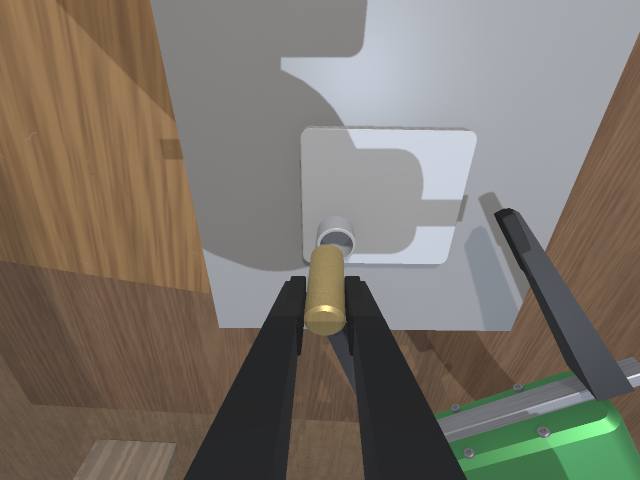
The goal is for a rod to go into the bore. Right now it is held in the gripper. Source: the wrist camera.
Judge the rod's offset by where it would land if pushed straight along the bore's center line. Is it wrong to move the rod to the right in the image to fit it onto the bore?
No
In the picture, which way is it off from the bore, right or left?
left
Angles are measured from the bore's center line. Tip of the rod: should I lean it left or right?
Left.
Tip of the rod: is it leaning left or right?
Right.
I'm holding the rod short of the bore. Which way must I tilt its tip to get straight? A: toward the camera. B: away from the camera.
B
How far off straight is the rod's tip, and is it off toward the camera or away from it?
2.3°, toward the camera
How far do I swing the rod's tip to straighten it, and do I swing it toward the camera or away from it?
2.3°, away from the camera
